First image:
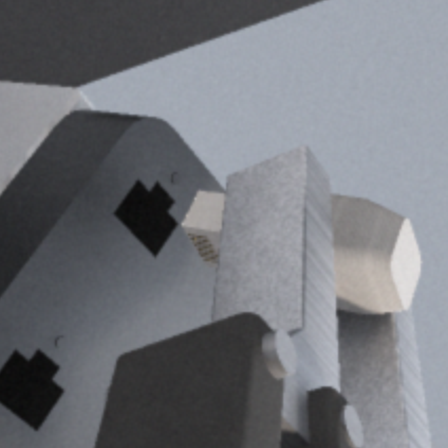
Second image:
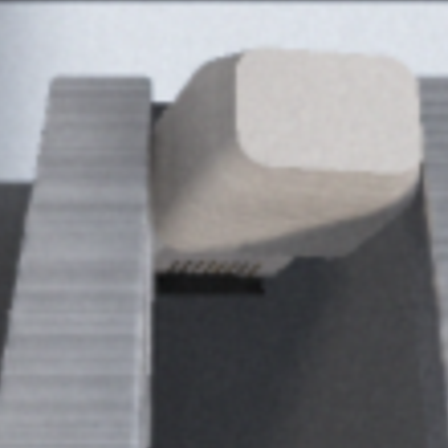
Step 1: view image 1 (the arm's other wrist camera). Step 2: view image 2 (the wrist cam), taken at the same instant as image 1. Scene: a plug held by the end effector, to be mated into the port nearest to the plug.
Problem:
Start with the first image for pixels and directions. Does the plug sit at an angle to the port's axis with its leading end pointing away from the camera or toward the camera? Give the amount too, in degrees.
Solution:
18° toward
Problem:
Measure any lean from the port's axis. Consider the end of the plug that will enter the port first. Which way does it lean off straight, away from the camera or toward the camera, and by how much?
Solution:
Toward the camera, 18°
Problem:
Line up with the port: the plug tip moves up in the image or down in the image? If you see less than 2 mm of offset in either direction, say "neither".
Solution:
neither
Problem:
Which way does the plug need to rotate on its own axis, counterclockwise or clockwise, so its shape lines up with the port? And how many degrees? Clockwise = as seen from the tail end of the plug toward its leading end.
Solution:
0°
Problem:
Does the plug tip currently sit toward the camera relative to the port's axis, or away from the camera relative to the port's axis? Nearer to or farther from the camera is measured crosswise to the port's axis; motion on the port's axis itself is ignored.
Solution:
away
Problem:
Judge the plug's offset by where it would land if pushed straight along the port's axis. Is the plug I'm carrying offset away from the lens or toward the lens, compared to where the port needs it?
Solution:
It's offset away from the lens.
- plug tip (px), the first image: (201, 228)
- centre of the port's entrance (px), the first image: (146, 218)
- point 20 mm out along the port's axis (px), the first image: (230, 237)
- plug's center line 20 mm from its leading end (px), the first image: (317, 249)
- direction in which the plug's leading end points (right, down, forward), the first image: [-0.90, -0.10, 0.42]
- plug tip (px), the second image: (207, 235)
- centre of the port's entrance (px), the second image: (197, 256)
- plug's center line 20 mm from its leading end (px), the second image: (273, 167)
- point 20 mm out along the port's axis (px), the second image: (196, 237)
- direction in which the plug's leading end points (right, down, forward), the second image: [-0.26, 0.42, 0.87]
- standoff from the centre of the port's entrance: 12.0 mm
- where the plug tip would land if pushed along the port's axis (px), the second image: (207, 247)
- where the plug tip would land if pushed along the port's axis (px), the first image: (152, 218)
